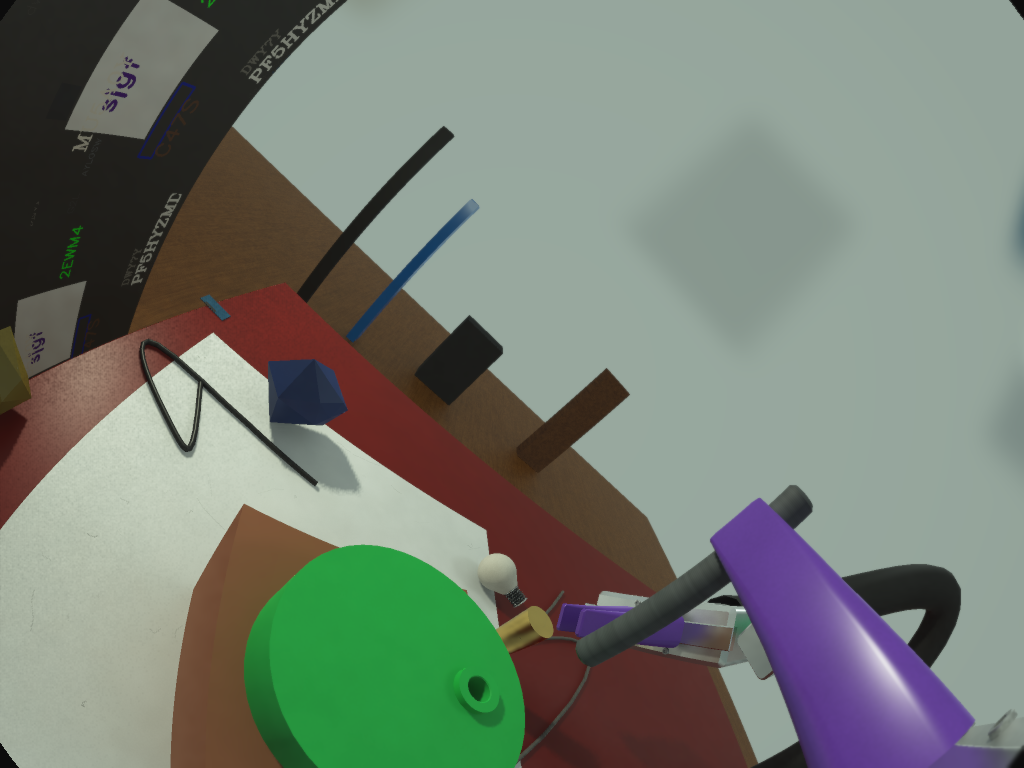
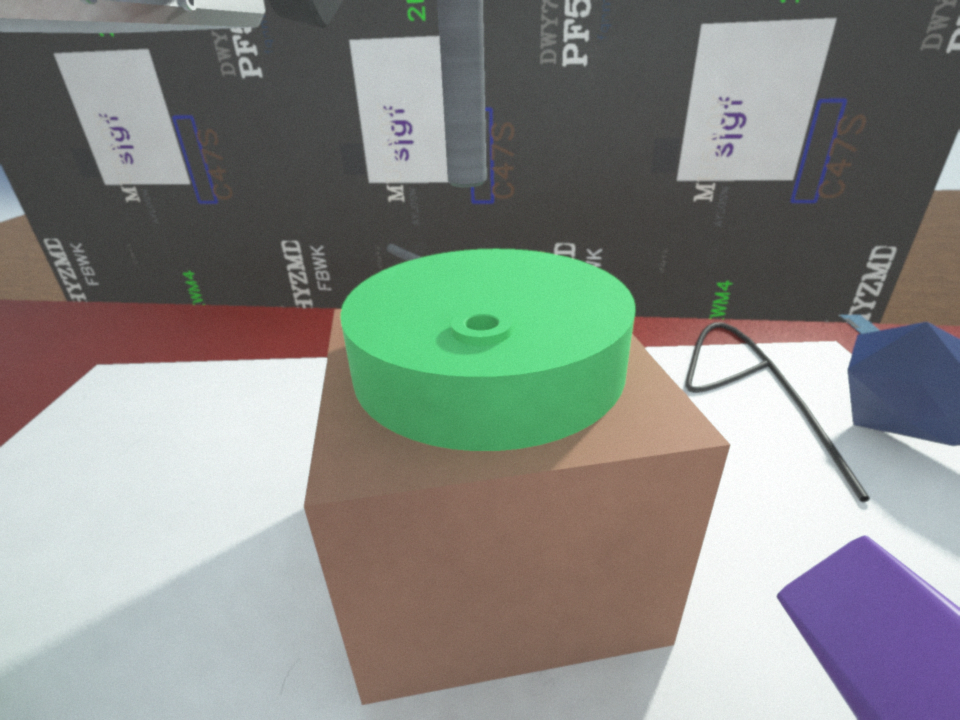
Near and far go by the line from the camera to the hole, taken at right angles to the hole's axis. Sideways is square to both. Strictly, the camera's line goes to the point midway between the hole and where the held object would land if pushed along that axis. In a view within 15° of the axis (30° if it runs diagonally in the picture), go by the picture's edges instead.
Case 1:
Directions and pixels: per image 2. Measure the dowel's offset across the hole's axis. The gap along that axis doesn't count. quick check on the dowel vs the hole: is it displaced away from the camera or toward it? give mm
toward the camera, 3.2 mm
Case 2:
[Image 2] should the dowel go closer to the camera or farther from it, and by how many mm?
farther from the camera, 3.2 mm
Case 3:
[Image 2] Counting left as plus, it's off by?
2.5 mm
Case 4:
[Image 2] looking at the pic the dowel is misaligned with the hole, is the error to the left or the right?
to the left
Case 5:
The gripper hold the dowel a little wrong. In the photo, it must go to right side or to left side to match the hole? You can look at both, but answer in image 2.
Right side
